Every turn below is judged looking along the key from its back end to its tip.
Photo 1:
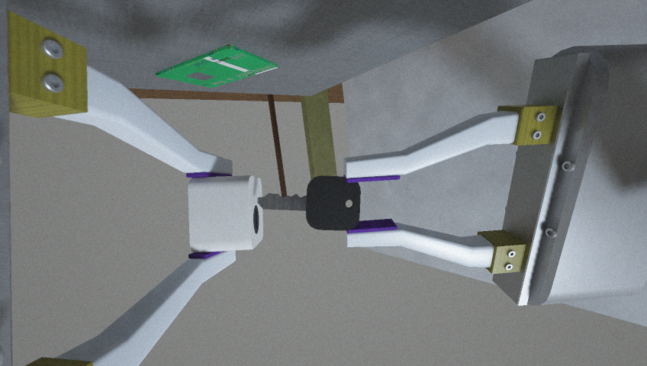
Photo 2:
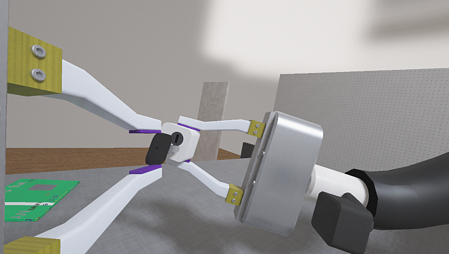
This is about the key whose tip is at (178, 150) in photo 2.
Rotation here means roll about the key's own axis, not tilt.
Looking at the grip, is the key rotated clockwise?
yes
